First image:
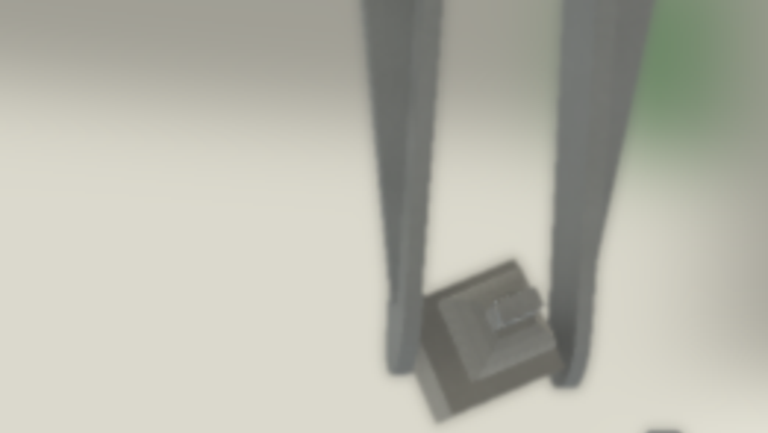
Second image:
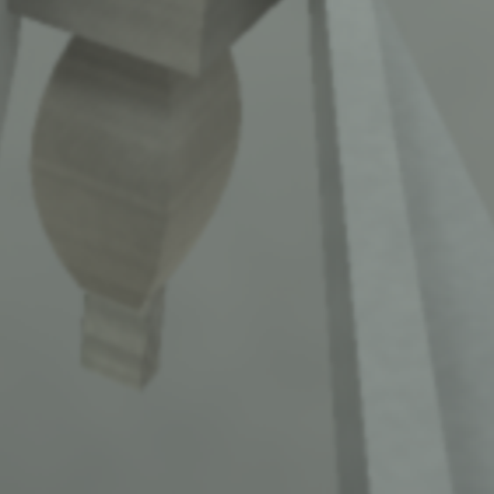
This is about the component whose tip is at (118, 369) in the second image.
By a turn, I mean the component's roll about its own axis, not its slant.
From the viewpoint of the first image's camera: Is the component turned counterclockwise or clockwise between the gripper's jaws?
counterclockwise
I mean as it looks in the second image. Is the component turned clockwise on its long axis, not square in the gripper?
yes
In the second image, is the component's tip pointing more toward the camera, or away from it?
away
